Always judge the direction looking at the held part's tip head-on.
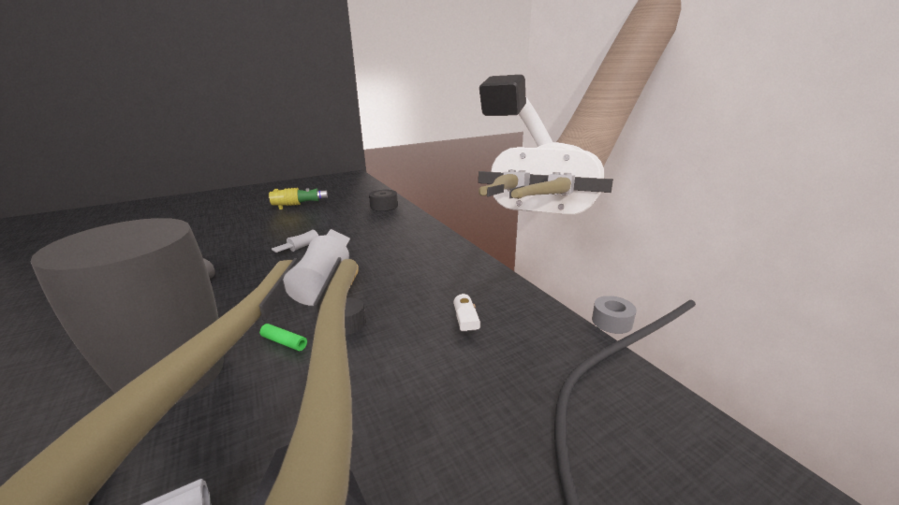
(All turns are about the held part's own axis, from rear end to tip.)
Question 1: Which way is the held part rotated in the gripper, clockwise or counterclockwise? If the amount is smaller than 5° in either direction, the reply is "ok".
Counterclockwise

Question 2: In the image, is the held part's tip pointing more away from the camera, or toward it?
Away

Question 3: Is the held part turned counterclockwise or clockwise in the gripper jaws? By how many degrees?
30° counterclockwise
